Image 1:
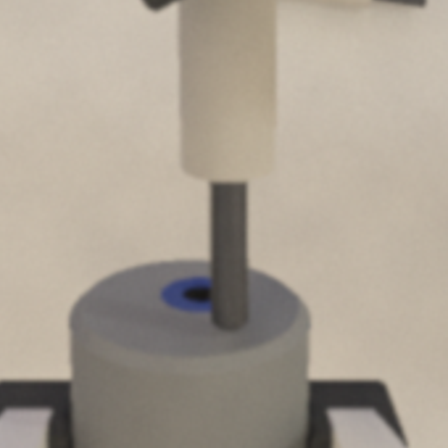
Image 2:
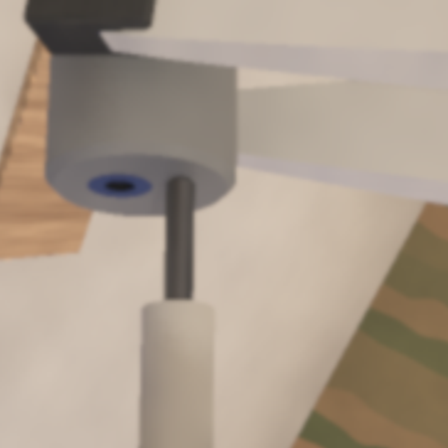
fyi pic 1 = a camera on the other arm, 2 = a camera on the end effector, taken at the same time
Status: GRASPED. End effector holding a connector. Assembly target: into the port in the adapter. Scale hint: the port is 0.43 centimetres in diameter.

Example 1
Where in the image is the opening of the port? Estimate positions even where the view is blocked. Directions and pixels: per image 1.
(201, 294)
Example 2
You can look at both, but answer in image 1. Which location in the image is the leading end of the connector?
(229, 325)
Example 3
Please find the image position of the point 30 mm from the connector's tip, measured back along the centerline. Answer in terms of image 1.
(227, 50)
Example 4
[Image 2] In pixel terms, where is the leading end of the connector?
(180, 179)
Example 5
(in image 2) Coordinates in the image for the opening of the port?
(119, 185)
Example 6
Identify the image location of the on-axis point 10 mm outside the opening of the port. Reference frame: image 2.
(117, 254)
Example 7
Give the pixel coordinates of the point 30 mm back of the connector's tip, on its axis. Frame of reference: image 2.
(176, 399)
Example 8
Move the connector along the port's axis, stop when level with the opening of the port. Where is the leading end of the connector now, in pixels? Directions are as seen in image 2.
(180, 172)
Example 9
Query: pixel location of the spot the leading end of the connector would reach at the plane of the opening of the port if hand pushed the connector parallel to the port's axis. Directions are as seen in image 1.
(229, 333)
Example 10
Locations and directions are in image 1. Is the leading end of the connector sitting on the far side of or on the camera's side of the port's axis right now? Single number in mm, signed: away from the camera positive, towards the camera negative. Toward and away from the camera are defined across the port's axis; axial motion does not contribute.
-9
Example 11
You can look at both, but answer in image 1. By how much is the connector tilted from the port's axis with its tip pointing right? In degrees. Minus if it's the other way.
1
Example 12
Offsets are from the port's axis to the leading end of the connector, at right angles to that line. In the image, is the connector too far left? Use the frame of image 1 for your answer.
No
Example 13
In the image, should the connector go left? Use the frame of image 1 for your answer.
Yes
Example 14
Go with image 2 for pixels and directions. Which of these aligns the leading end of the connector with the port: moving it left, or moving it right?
left
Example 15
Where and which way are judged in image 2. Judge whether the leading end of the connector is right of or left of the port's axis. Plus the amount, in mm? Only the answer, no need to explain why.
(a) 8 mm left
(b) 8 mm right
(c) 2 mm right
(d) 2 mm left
b
